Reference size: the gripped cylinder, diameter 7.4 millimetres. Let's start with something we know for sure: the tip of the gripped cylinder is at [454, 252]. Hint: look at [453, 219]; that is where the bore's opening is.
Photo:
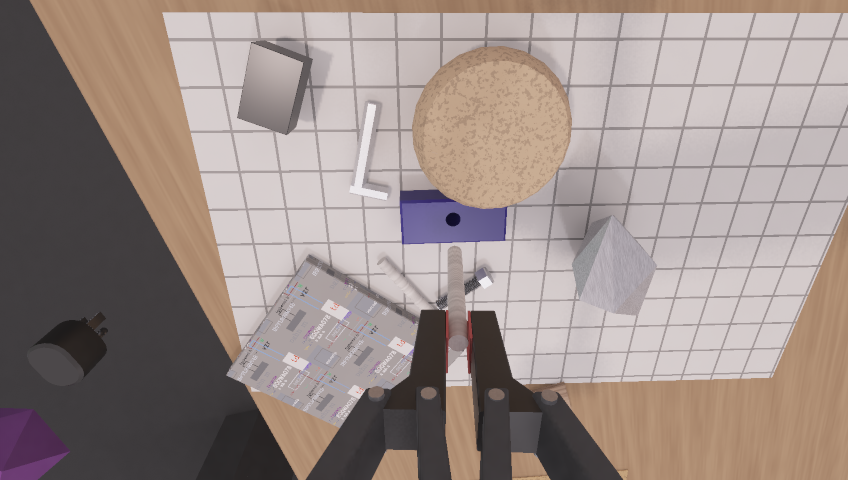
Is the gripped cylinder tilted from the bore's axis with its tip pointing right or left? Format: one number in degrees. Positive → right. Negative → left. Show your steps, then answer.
Tip at [454, 252]
50 mm back along its center line: [456, 308]
If it were straight, that would be at [464, 308]
The difference has a component of 7.6 px left
At about 2.44 px/mm, that's 7.6 / 2.44 = 3.1 mm
Its tail end leans asin(3.1 / 50) = 4° that way, so its tip points right
Final answer: 4
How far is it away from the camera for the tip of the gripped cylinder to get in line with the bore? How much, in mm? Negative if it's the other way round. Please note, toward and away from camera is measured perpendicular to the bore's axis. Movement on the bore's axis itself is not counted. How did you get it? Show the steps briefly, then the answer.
Tip at [454, 252], bore at [453, 219]
Gap along the axis ≈ 43.1 mm
Pushed straight in, it lands at [448, 219]
Its miss has a component of 1.4 px towards the camera
Scale that way ≈ 1.54 px/mm
Offset = 1.4 / 1.54 = 0.9 mm
Final answer: 0.9
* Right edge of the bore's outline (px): [460, 218]
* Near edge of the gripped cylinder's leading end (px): [453, 245]
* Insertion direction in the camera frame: [-0.04, -0.44, 0.90]
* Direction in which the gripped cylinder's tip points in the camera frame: [0.03, -0.44, 0.90]
